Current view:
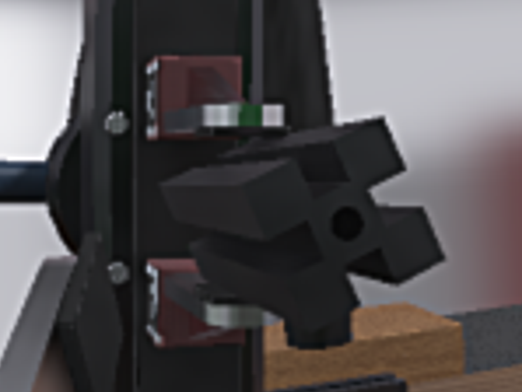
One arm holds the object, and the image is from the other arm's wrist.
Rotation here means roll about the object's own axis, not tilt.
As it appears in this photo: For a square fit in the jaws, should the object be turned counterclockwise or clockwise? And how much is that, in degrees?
24.7° clockwise
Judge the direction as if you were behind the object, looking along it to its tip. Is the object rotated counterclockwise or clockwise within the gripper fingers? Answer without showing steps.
clockwise
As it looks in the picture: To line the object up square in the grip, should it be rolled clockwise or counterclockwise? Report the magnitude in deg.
24.7° clockwise
